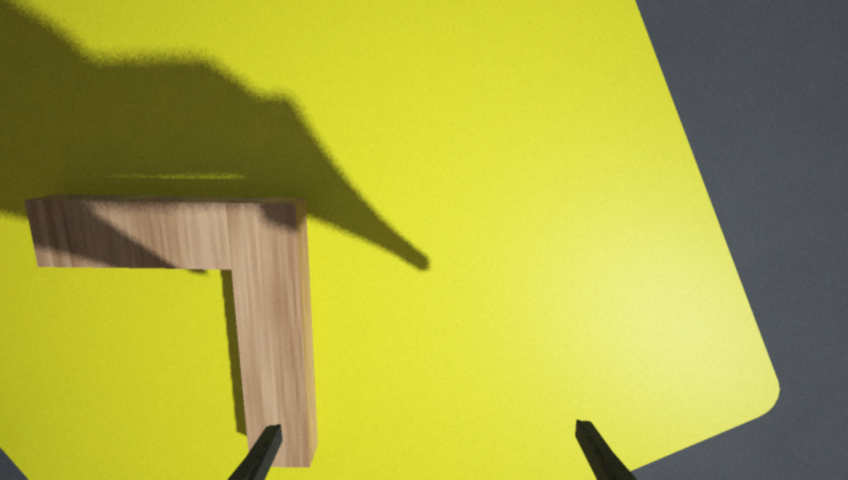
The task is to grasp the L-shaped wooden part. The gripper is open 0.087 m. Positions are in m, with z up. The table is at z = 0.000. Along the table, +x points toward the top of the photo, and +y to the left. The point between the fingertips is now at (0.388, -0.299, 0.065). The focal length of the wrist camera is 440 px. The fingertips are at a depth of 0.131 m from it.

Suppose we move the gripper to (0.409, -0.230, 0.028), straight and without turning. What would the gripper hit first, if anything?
Nothing

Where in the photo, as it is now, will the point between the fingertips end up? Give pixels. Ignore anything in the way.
(242, 315)

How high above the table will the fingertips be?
0.028 m

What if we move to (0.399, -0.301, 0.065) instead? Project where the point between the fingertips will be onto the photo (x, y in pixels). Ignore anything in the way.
(435, 396)

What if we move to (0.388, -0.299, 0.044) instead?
(427, 388)
